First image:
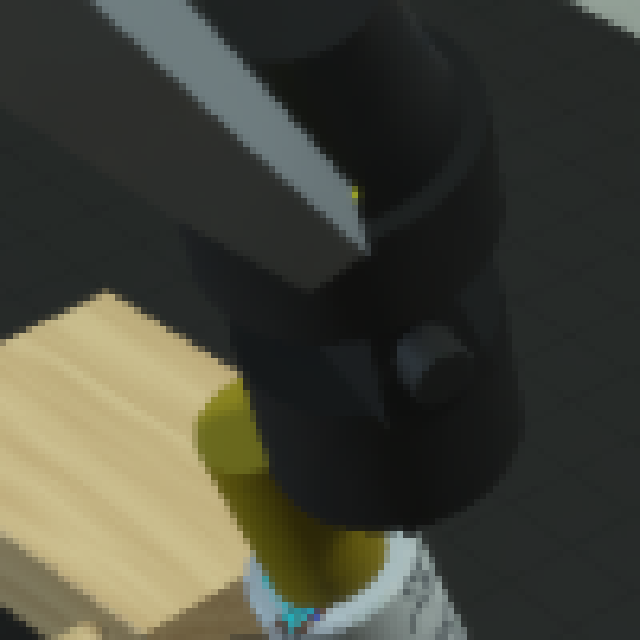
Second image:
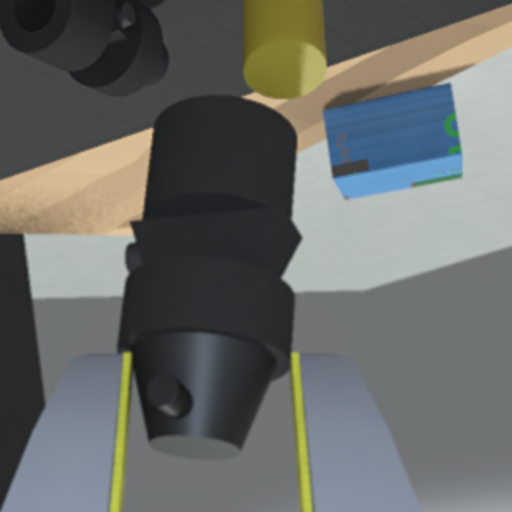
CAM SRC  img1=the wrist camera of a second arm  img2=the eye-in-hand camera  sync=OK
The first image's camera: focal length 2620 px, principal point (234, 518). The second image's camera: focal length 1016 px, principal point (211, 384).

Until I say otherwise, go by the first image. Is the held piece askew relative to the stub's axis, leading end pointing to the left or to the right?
Left
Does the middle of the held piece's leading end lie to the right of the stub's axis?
Yes
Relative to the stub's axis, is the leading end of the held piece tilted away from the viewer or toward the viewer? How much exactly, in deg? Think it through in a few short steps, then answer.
If it were straight, the held piece would be seen about 45° from end-on
It's seen about 39° from end-on
Its rear end leans 45 - 39 = 6° toward the viewer, so its leading end points away from the viewer
So: Away, 6 deg
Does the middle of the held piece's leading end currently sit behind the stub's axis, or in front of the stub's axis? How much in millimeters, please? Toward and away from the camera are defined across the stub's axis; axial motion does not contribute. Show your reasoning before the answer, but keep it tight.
The first image: leading end at (393, 429), stub at (256, 420)
The second image: leading end at (225, 136), stub at (285, 70)
Let g be the gap along the axis, d the offset away from the first image's camera, and s the offset to the right in the first image
s ≈ 10.4 mm
In the first image it looks -6.1 mm out along the axis: 0.72 g + 0.69 d - 0.02 s = -6.1
In the second image it looks -9.7 mm across the axis (right is positive): 1.0 d + 0.08 s = -9.7
Solving: g = 1.9 mm, d = -10.5 mm
So: In front, 10.5 mm
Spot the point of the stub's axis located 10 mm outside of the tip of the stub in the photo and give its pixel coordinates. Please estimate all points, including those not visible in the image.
(218, 346)
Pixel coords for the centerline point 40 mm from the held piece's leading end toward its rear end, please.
(315, 98)
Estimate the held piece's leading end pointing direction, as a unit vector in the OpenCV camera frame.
[0.19, 0.59, 0.79]
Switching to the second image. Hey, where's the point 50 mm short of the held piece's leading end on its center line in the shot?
(194, 447)
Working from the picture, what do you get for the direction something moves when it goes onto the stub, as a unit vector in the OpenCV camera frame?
[0.00, -0.90, 0.44]
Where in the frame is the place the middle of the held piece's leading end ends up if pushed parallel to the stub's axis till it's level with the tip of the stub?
(225, 126)
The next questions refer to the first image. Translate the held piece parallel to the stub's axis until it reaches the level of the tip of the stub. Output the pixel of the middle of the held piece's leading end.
(400, 443)
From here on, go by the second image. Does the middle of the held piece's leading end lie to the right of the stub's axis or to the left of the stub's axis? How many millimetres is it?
Left, 9.2 mm
